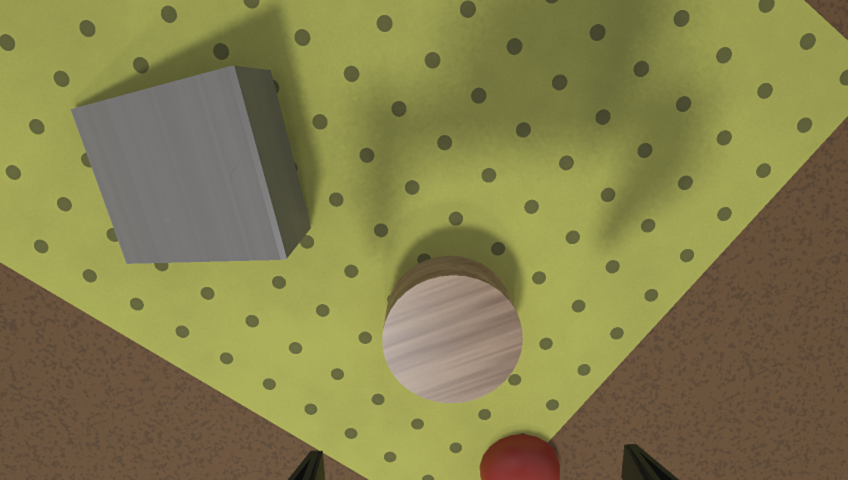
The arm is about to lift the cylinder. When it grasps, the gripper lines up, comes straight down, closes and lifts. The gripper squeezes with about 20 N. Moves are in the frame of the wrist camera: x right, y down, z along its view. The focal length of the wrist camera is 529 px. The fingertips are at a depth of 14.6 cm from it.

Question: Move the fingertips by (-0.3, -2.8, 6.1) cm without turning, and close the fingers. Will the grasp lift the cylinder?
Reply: Yes.

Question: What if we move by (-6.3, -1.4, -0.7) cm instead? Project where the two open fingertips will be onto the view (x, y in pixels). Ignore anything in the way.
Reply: (78, 422) and (390, 416)

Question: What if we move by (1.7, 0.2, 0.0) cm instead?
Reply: (387, 474) and (685, 468)
